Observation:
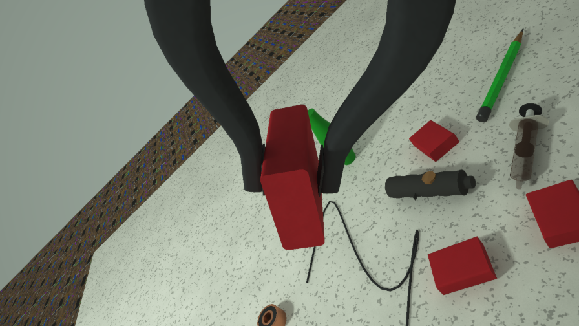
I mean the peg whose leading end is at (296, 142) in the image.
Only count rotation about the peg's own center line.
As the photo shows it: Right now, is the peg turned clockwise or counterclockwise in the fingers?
counterclockwise

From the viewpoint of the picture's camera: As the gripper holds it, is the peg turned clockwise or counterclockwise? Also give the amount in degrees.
counterclockwise, 14°

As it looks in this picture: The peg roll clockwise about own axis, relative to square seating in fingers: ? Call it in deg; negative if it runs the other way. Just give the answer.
-14

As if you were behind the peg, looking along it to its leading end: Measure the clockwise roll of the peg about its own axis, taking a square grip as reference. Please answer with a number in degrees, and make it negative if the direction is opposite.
-14
